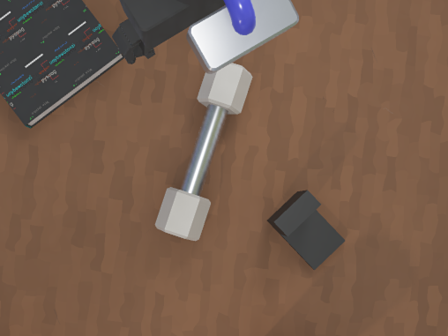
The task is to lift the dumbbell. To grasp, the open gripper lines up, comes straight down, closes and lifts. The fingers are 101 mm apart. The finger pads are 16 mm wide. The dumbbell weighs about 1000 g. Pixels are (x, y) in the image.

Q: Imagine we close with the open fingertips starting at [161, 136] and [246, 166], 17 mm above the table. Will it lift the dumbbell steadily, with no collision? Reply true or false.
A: true
